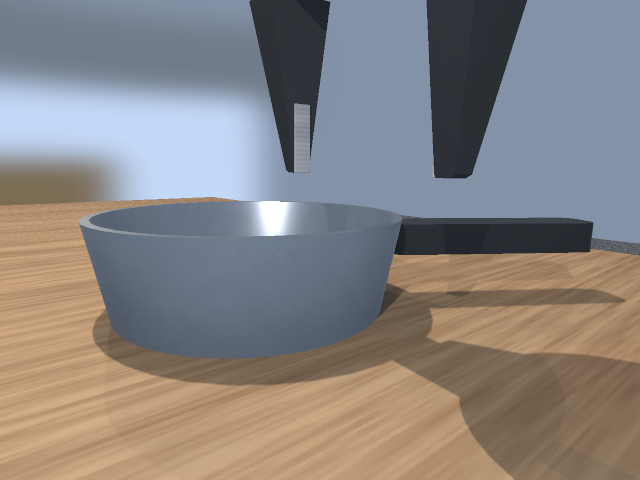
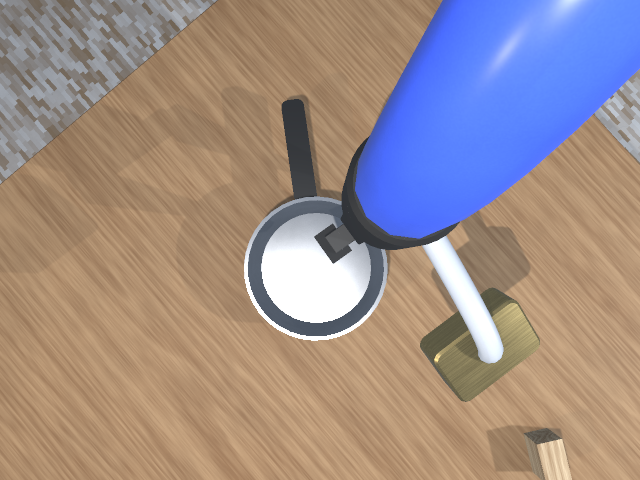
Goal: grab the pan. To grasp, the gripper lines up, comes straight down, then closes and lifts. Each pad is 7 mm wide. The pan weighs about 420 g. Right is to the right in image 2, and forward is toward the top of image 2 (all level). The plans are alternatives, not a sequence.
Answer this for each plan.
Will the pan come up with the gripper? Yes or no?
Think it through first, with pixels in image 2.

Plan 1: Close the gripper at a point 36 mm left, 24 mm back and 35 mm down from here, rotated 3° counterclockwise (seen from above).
Open fingertips: (302, 268) and (357, 225)
Their height above the table: 25 mm
Way in: a finger hits the pan at (360, 218).
Answer: No

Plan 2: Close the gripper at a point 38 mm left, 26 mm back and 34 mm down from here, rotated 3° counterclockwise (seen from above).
Open fingertips: (300, 269) and (355, 226)
Their height above the table: 26 mm
Way in: a finger hits the pan at (360, 218).
Answer: No
